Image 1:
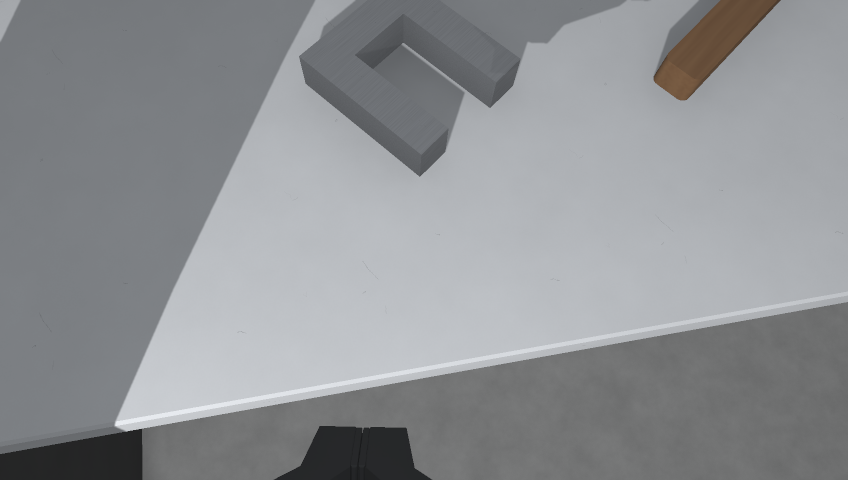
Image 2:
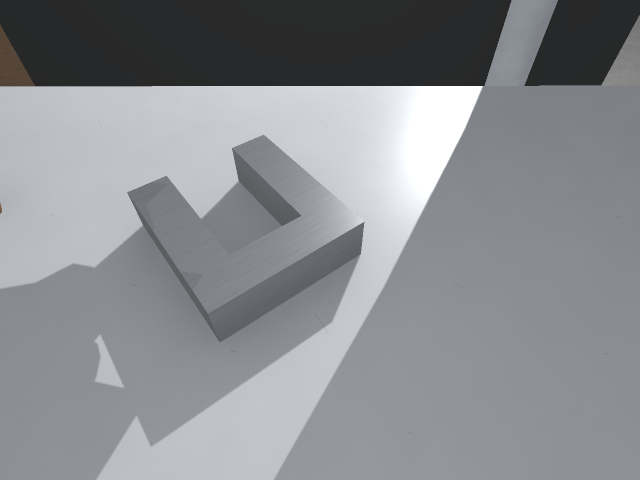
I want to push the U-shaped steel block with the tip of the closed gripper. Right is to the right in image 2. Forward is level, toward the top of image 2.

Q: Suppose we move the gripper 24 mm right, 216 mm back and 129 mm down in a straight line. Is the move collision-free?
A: Yes
